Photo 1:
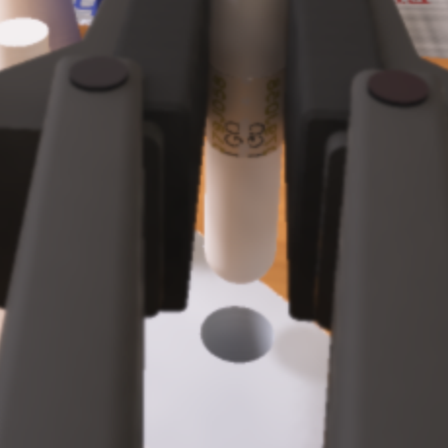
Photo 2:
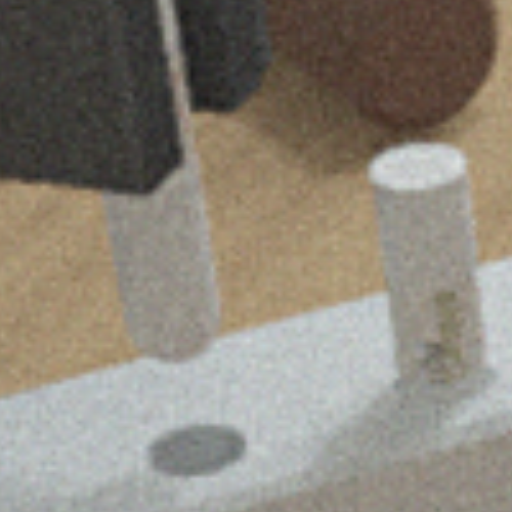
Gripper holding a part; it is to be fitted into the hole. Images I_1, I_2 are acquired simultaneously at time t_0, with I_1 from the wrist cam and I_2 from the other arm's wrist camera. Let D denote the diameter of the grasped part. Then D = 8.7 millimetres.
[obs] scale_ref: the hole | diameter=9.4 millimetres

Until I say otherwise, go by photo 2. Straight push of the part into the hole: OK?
Yes. It's lined up and straight, so slide it straight in.
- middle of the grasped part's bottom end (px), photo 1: (239, 273)
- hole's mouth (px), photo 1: (237, 333)
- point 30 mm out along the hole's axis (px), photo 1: (245, 135)
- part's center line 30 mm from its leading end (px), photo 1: (247, 59)
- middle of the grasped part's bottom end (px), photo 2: (179, 356)
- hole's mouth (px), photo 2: (196, 450)
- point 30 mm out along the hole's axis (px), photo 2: (145, 156)
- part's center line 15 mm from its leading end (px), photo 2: (154, 208)
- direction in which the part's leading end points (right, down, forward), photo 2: [0.07, 0.80, 0.59]
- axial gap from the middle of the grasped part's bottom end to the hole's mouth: 9.9 mm
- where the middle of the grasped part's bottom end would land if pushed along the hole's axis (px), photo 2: (195, 449)
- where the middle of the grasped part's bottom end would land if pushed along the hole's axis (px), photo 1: (236, 334)
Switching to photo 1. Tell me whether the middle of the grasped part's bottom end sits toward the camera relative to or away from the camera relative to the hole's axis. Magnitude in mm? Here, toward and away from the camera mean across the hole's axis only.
toward, 0.1 mm
